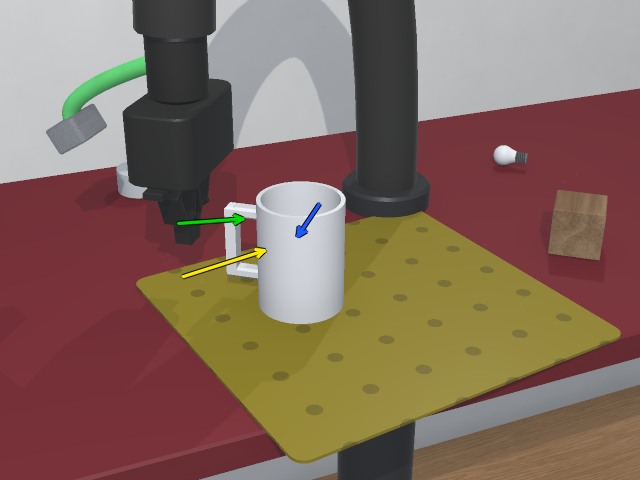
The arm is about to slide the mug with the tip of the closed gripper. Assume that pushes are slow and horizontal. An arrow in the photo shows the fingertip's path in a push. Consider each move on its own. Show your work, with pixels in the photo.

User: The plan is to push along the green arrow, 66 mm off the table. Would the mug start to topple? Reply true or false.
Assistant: Center of mass: (293, 257)
Path: (178, 223) to (242, 218)
The push is 66 mm up, and the edge of the base is 42 mm past the center of mass.
Tipping takes table friction over about 0.6, and most tables have less.
Answer: false

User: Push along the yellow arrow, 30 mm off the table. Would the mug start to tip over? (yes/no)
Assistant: Center of mass: (293, 257)
Path: (183, 276) to (264, 250)
The push is 30 mm up, and the edge of the base is 41 mm past the center of mass.
Tipping takes table friction over about 1.4, and most tables have less.
Answer: no
